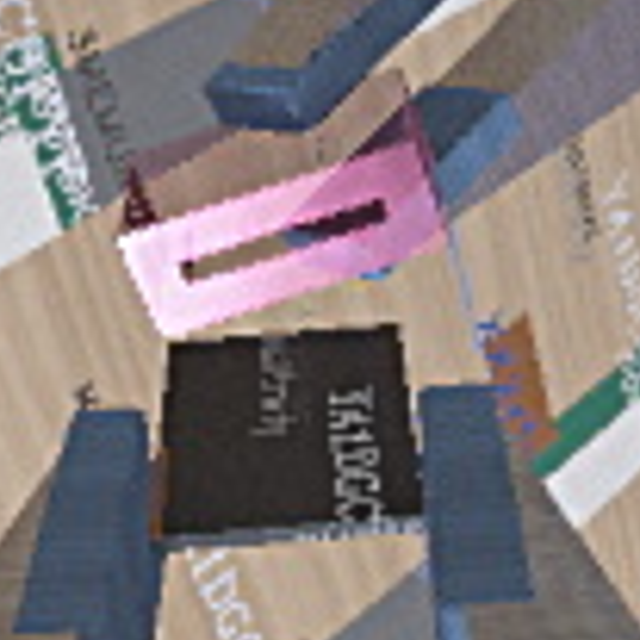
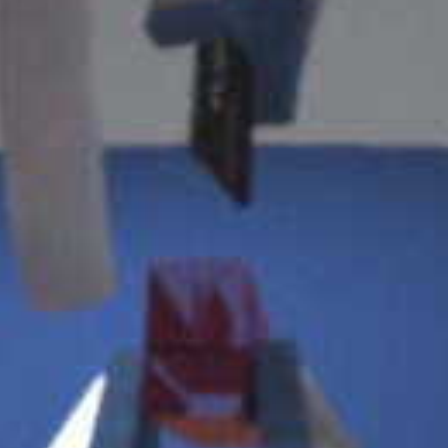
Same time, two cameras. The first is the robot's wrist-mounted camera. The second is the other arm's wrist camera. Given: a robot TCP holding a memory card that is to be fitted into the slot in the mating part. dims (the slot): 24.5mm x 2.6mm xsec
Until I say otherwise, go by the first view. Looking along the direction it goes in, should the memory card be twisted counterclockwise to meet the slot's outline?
Yes.
